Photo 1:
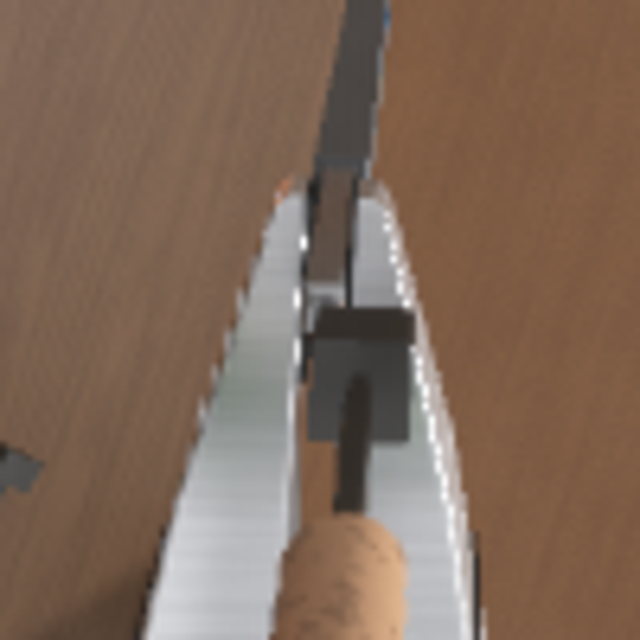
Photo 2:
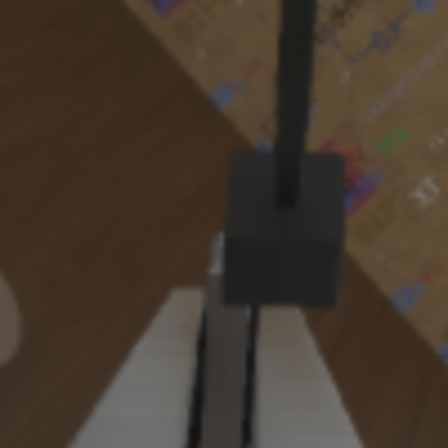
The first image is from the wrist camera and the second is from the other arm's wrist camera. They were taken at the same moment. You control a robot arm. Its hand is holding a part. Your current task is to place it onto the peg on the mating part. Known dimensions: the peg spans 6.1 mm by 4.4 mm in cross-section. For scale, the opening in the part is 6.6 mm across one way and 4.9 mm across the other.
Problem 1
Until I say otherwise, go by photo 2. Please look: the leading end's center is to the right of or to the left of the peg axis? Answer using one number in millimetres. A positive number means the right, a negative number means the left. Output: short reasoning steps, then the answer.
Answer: Leading end at (282, 261), peg at (231, 248)
Gap along the axis ≈ 2.0 mm
Pushed straight on, it lands at (281, 277)
Its miss has a component of 51.0 px to the right
Scale that way ≈ 9.84 px/mm
Offset = 51.0 / 9.84 = 5.2 mm
Answer: 5.2
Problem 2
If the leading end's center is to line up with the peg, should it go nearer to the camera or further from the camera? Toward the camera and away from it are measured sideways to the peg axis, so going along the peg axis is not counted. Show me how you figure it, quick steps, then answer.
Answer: Photo 2: leading end at (282, 261), peg at (231, 248)
Photo 1: leading end at (363, 356), peg at (321, 312)
Let g be the gap along the axis, d the offset away from photo 2's camera, and s the offset to the right in photo 2
s ≈ 5.2 mm
In photo 2 it looks -1.3 mm out along the axis: 0.78 g + 0.63 d - 0.02 s = -1.3
In photo 1 it looks 4.4 mm out along the axis: 0.41 g - 0.9 d - 0.1 s = 4.4
Solving: g = 2.1 mm, d = -4.5 mm
Answer: Further
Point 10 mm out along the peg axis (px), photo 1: (315, 349)
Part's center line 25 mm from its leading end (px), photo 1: (353, 471)
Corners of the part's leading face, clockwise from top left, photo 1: (316, 303), (416, 308), (409, 407), (312, 403)
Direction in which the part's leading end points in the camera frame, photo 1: [-0.10, -0.36, 0.93]
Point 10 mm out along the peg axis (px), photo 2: (235, 167)
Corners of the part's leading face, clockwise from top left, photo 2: (229, 216), (338, 218), (340, 310), (219, 309)
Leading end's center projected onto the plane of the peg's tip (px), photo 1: (364, 348)
